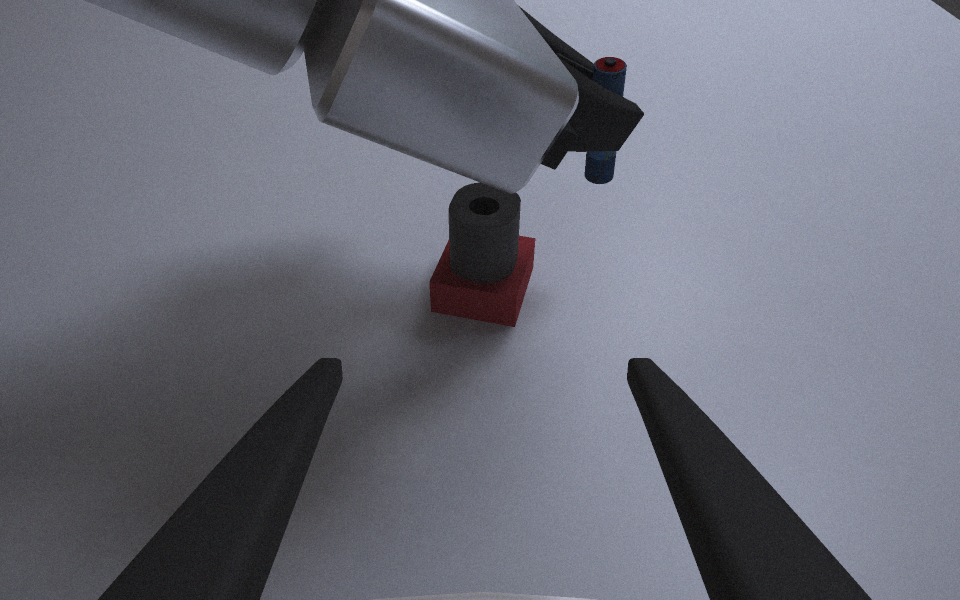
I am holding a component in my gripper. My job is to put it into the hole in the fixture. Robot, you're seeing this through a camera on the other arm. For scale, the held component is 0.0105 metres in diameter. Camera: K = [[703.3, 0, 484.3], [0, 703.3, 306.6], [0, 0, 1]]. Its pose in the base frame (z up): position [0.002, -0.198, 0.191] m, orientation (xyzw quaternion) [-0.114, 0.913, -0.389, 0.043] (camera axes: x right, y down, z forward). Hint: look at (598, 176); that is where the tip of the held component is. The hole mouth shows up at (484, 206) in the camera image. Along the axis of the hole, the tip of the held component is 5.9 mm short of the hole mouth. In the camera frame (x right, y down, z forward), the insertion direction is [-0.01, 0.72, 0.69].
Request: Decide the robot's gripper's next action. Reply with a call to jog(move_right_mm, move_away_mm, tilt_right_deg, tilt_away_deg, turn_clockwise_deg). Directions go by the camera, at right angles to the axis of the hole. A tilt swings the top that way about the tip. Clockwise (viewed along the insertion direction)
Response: jog(-40.4, -15.2, 2, 4, 0)
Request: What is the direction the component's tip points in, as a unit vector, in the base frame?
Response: [-0.03, -0.07, -1.00]
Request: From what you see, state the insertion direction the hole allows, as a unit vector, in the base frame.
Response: [0.00, 0.00, -1.00]
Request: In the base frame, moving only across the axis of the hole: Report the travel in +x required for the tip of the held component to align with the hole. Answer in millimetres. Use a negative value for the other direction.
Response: 37.9
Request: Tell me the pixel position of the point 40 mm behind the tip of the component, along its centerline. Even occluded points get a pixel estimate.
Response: (609, 75)
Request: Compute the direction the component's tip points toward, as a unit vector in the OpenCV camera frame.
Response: [0.04, 0.67, 0.74]
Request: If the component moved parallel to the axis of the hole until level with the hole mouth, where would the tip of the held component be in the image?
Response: (596, 189)
